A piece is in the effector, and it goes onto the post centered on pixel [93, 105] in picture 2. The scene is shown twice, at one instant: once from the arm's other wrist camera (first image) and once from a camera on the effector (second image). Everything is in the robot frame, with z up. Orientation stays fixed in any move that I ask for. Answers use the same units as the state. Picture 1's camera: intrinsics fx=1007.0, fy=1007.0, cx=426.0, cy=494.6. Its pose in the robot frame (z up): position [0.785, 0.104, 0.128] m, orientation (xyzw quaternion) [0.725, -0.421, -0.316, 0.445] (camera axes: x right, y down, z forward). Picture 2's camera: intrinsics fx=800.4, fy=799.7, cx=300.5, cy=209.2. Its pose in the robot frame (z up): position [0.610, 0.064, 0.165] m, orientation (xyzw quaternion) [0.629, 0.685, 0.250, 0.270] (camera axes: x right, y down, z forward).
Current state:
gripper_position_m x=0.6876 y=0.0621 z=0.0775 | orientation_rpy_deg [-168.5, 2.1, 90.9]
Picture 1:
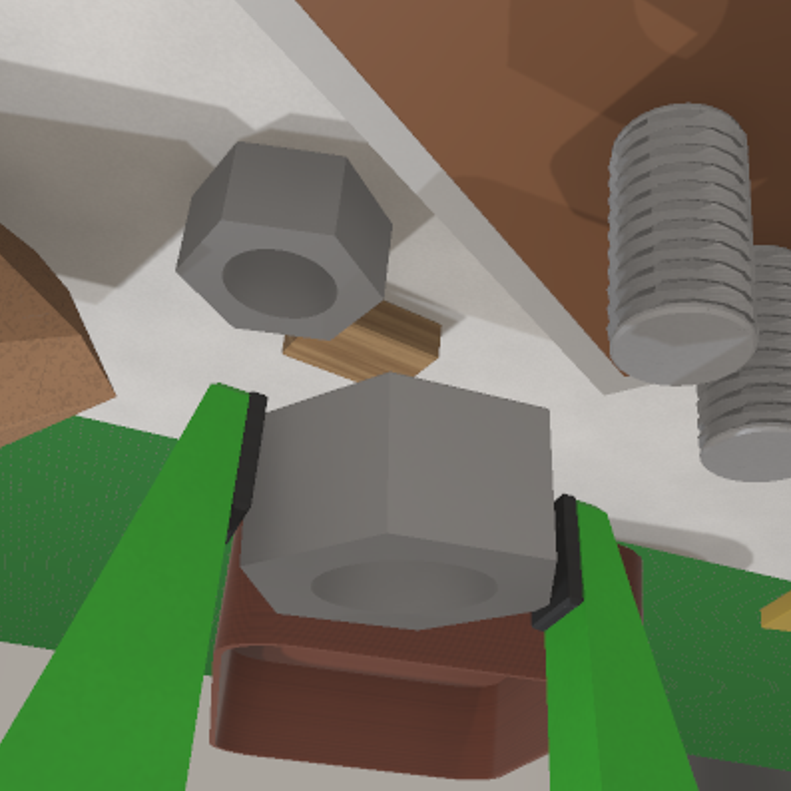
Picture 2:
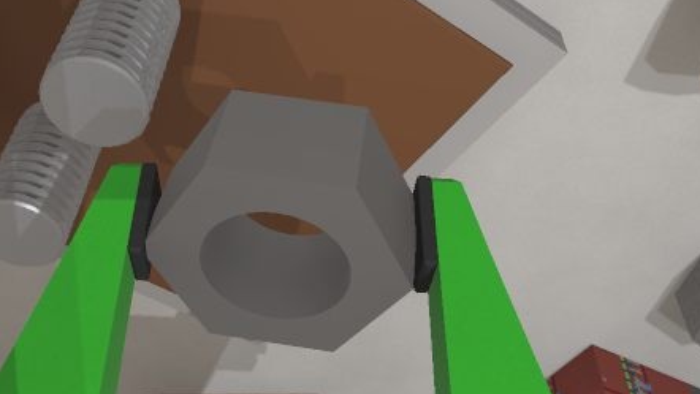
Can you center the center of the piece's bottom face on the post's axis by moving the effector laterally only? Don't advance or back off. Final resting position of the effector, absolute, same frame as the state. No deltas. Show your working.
Now at x=0.6876 y=0.0621 z=0.0775
Move by x=0.0056 y=-0.0360 z=0.0000
x: 0.6876 + 0.0056 = 0.6932
y: 0.0621 - 0.0360 = 0.0261
z: 0.0775 + 0.0000 = 0.0775
So: x=0.6932 y=0.0261 z=0.0775
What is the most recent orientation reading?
[-168.5, 2.1, 90.9]
